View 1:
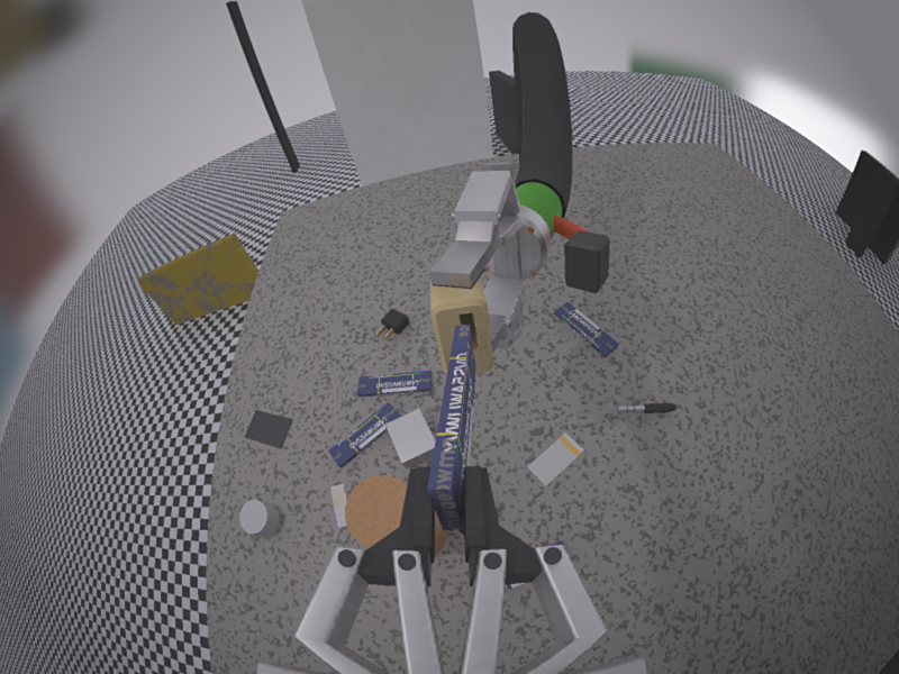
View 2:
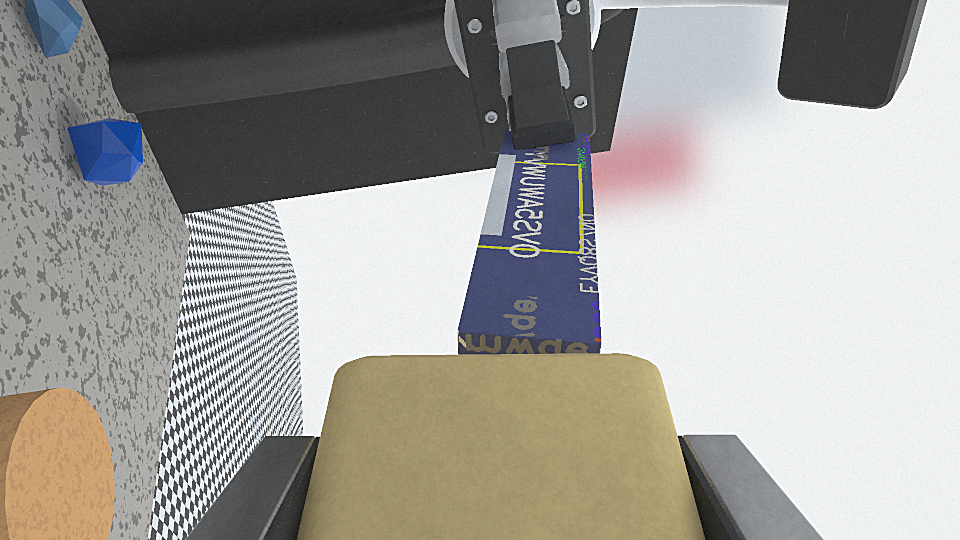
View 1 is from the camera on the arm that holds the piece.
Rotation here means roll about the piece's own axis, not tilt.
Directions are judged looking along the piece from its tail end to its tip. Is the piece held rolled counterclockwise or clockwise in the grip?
Counterclockwise
